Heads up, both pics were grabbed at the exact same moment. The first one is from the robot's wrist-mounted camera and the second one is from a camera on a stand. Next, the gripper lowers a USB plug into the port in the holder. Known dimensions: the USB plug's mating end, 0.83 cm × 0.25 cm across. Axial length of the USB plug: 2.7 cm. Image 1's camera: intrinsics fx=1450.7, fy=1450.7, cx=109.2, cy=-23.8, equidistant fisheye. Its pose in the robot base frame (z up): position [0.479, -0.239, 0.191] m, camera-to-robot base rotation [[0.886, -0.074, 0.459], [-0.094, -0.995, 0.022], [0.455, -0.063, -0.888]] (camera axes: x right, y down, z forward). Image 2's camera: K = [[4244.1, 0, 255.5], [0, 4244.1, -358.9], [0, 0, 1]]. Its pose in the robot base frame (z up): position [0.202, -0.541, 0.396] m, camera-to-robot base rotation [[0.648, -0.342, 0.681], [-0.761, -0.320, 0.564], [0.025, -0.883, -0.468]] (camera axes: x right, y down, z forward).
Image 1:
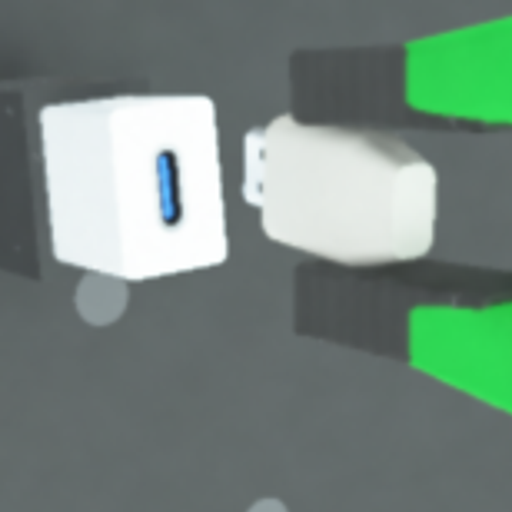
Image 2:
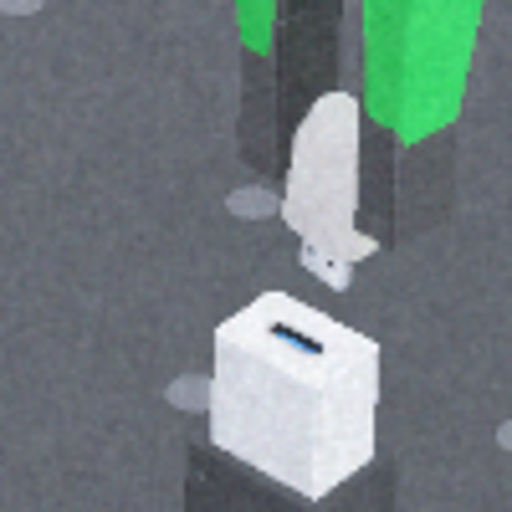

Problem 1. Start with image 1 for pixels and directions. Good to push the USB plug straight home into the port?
No. Tilt the USB plug's back end 6° up in the image, pivoting on its leading end. Turn it 3° counterclockwise, as seen from its back end. Move the USB plug 3.5 mm down in the image and 6.9 mm towards the camera. Then slide it straight in.
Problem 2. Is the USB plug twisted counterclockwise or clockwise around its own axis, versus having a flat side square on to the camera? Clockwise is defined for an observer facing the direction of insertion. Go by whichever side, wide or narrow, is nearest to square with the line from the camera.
counterclockwise
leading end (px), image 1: (254, 165)
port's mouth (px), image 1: (169, 187)
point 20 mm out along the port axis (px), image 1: (269, 200)
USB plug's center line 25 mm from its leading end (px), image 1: (398, 207)
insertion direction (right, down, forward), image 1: [-0.45, 0.06, 0.89]
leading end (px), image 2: (323, 273)
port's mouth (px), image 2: (296, 339)
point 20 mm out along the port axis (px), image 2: (300, 214)
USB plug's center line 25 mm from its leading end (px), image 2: (347, 126)
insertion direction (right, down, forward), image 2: [-0.03, 0.88, 0.47]
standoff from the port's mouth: 5.7 mm
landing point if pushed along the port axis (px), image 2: (322, 307)
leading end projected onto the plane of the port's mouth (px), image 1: (226, 162)
